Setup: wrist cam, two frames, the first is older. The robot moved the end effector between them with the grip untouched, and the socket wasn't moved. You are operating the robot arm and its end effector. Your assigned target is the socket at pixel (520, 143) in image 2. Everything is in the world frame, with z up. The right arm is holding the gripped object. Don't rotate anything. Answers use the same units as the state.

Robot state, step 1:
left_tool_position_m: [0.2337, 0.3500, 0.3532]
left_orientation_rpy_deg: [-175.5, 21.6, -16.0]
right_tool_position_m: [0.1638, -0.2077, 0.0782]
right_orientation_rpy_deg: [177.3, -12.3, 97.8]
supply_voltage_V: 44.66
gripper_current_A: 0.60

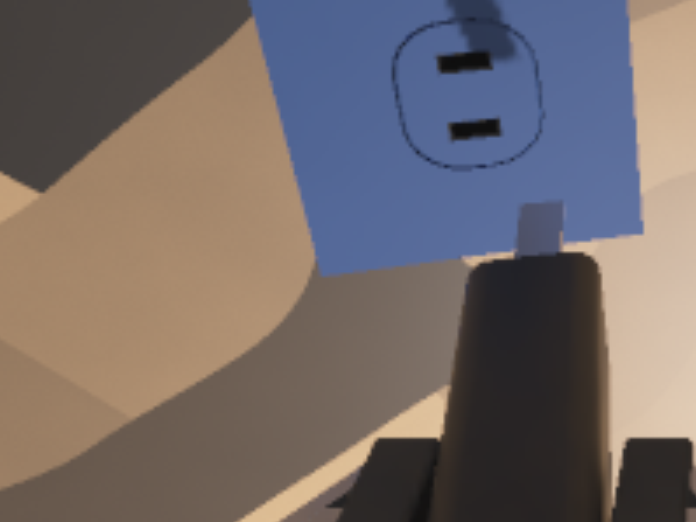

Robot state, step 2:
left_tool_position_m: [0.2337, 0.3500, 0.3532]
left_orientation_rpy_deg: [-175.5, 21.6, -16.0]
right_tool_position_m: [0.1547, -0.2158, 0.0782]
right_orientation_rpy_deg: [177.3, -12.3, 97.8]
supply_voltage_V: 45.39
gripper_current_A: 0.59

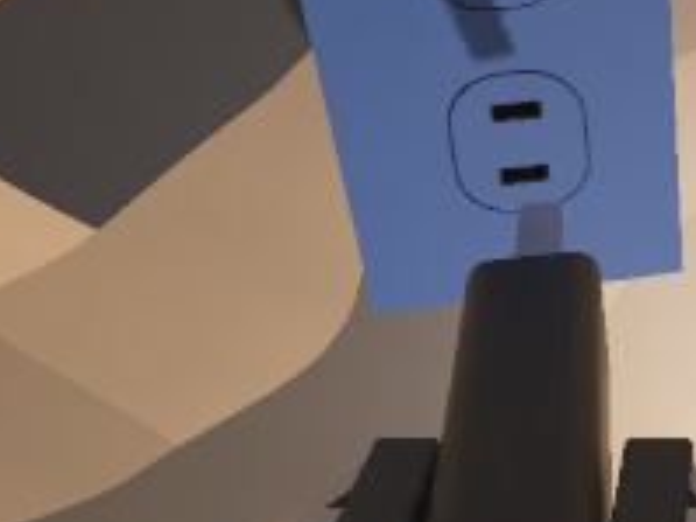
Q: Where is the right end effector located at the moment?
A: [0.1547, -0.2158, 0.0782]

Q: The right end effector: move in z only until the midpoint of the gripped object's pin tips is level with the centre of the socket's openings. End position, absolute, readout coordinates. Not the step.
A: [0.1547, -0.2158, 0.0572]
